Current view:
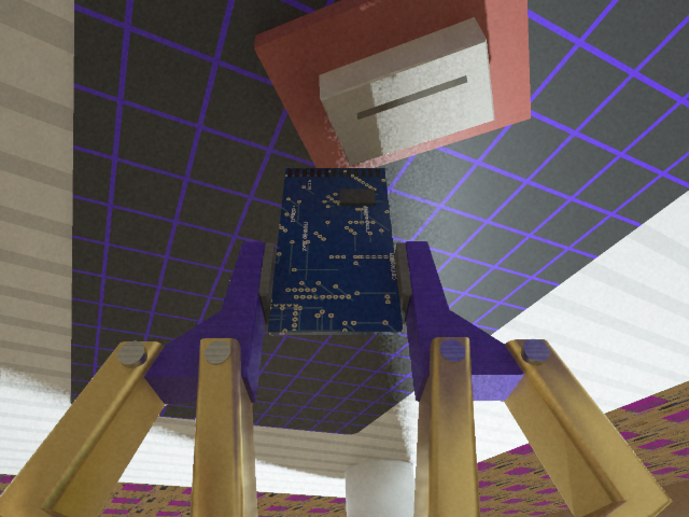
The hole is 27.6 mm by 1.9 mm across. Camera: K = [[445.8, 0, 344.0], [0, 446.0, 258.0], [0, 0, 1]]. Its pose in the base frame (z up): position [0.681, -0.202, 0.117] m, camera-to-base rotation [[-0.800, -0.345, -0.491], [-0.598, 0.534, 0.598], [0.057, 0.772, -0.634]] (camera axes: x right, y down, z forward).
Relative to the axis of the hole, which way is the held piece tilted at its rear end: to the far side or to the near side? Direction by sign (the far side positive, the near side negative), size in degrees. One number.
-1
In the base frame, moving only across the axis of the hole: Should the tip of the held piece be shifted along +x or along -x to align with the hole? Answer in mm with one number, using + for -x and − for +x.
3
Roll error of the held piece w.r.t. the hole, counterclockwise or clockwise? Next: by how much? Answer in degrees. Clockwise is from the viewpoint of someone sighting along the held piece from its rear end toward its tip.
clockwise, 20 degrees
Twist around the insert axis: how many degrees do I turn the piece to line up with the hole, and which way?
20°, counterclockwise
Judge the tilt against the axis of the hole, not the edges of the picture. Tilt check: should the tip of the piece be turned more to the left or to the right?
left
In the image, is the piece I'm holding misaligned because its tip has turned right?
Yes
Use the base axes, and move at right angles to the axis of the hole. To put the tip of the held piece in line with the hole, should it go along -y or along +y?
-y
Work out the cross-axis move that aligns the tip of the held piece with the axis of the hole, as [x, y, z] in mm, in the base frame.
[-2.6, -27.8, 0.0]
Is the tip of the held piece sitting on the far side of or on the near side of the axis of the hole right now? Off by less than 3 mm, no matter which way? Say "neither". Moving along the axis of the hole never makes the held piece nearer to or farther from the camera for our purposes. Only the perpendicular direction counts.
far side
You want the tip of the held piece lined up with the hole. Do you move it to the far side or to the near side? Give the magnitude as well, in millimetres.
near side, 17 mm
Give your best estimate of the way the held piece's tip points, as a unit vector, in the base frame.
[-0.04, -0.02, -1.00]
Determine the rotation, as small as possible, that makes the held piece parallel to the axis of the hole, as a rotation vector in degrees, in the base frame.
[1, -2, 0]
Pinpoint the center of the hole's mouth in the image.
[410, 98]
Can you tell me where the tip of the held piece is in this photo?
[335, 169]
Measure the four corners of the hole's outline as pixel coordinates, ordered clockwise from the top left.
[355, 113], [466, 75], [467, 82], [358, 119]
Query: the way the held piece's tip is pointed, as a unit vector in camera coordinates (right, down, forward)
[-0.01, -0.77, 0.64]
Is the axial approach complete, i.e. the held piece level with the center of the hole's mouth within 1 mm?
yes
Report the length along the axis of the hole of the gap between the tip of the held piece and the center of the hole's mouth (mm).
1 mm
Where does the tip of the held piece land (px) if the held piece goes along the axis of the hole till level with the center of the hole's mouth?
[335, 168]
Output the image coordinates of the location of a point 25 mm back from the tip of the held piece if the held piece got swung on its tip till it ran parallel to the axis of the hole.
[339, 236]
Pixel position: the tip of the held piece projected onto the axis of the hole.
[410, 99]
